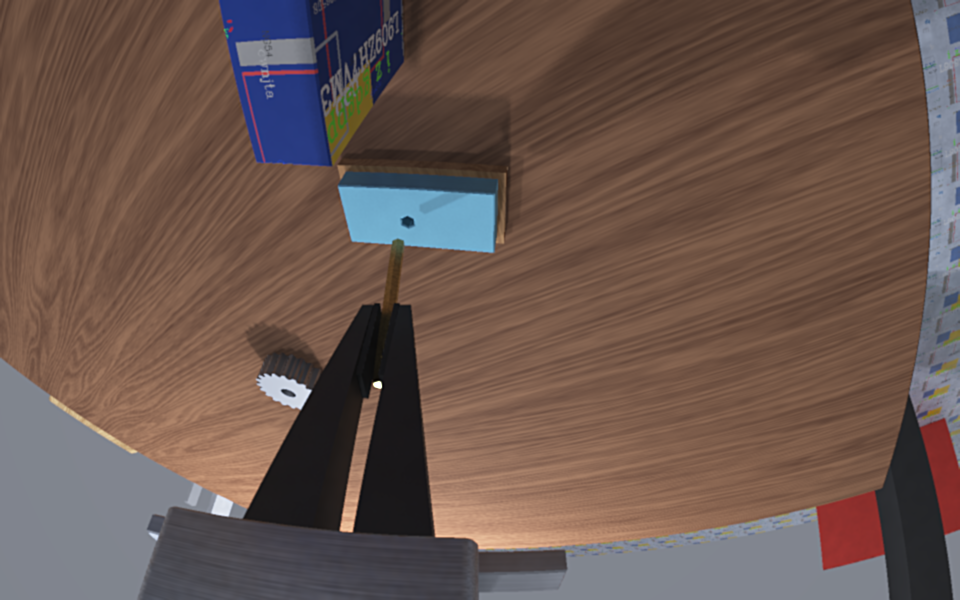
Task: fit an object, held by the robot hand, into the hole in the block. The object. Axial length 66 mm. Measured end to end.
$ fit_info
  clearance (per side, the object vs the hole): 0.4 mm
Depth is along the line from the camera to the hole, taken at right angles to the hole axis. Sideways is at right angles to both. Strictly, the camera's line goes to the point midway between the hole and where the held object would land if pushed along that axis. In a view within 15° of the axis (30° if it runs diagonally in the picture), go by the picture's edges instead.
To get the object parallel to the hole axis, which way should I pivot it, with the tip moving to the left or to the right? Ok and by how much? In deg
8.9° right
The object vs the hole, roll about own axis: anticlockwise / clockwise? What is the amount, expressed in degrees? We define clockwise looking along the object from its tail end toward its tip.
0.8° clockwise
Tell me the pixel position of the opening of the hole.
[407, 222]
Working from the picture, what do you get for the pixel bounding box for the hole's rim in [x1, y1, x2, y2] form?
[401, 216, 414, 227]
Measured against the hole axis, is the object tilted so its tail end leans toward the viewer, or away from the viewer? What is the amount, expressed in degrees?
1.5° away
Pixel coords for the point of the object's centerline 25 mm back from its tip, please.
[392, 289]
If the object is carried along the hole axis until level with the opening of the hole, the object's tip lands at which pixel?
[406, 221]
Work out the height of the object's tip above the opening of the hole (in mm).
14
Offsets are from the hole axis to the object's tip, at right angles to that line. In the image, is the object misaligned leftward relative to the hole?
Yes
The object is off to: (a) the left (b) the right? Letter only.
a
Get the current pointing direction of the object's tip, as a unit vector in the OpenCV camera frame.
[0.00, -0.81, 0.58]
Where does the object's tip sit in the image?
[398, 242]
